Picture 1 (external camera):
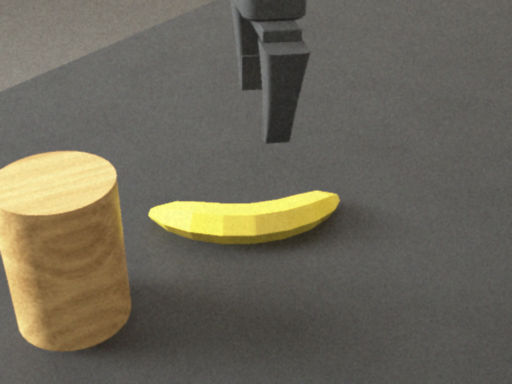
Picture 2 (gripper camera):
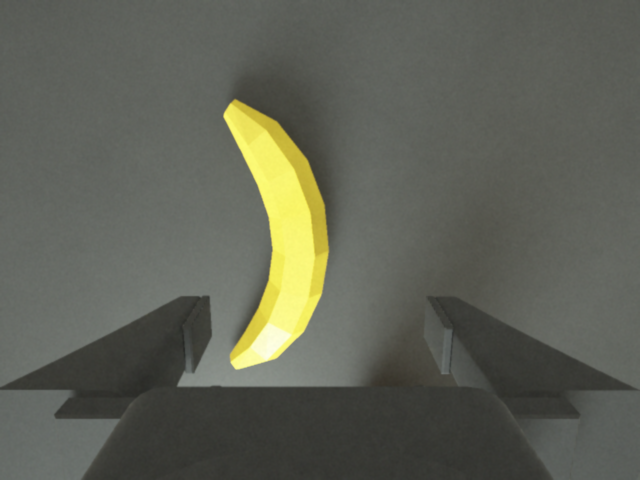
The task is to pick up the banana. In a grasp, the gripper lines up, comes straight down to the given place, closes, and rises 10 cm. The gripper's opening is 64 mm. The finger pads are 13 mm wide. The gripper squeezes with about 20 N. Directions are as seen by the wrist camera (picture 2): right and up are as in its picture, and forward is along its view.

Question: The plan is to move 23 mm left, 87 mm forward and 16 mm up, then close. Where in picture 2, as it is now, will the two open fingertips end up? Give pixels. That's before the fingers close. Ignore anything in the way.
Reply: (204, 253) and (336, 254)

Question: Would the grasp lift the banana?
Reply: Yes
